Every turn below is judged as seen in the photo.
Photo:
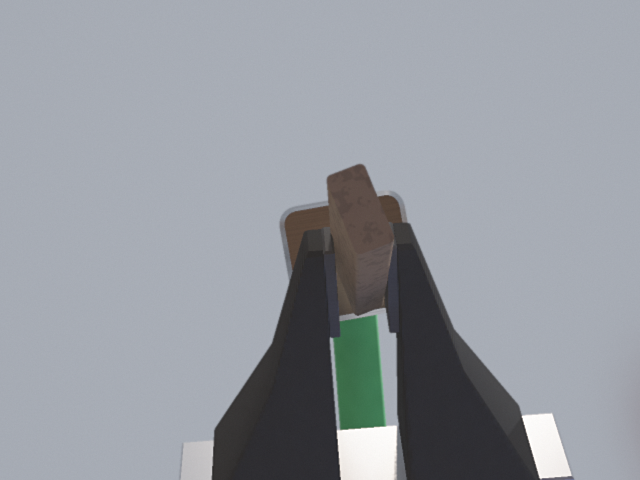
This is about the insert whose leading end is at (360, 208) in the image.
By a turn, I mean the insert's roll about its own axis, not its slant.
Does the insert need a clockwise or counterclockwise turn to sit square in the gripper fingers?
Clockwise
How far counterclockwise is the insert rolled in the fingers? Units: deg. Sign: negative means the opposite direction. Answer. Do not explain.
17
